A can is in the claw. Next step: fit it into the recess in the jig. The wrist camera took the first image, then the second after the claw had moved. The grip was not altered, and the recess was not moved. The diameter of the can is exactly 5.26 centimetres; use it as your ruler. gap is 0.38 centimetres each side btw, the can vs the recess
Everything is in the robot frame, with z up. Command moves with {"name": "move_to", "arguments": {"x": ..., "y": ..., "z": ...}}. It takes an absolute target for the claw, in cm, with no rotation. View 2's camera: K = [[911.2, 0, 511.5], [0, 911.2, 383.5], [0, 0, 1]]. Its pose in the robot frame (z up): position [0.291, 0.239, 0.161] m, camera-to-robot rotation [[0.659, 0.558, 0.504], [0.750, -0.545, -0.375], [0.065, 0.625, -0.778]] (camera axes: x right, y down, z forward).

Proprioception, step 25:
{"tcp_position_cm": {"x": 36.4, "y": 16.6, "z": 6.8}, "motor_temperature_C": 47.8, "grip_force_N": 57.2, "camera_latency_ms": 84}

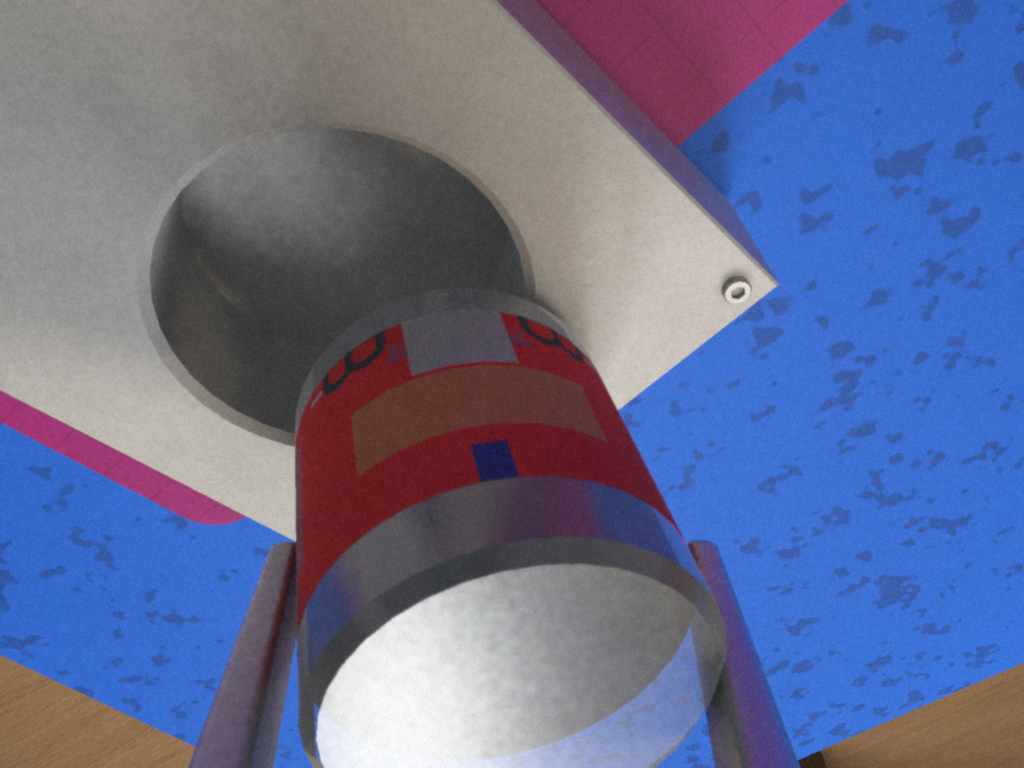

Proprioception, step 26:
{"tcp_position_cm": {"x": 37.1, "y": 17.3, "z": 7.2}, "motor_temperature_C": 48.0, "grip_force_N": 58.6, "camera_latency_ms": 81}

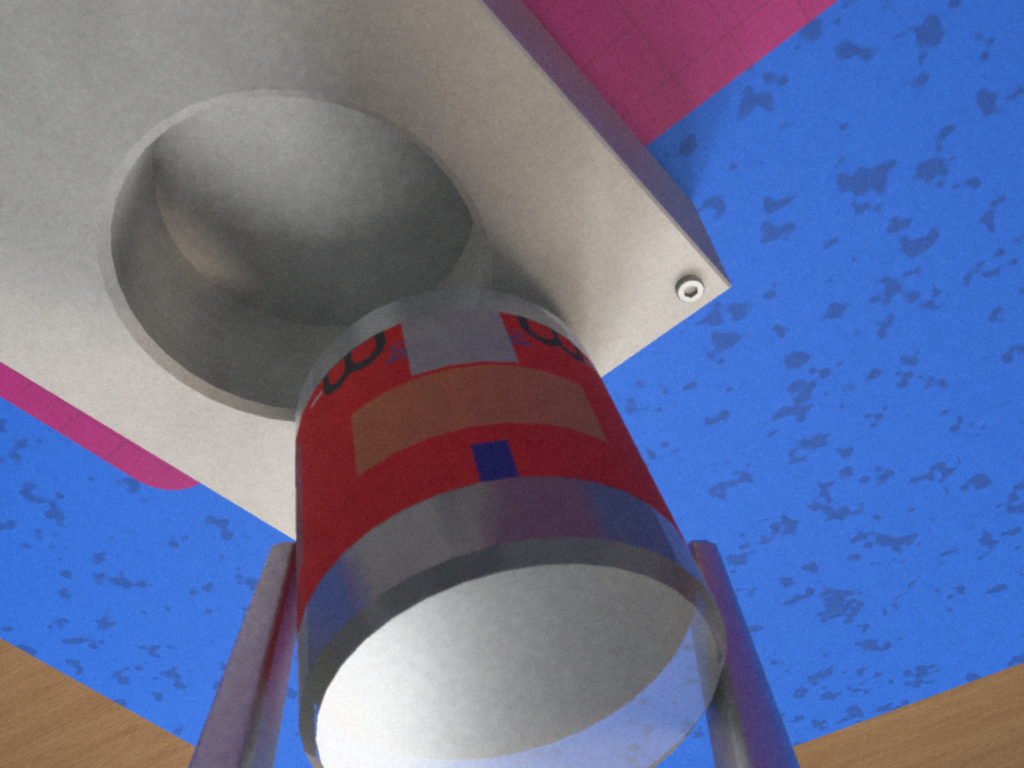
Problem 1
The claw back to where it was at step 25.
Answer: {"name": "move_to", "arguments": {"x": 36.4, "y": 16.6, "z": 6.8}}

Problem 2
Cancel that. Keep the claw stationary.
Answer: {"name": "move_to", "arguments": {"x": 37.1, "y": 17.3, "z": 7.2}}

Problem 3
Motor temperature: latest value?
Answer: 48.0 C
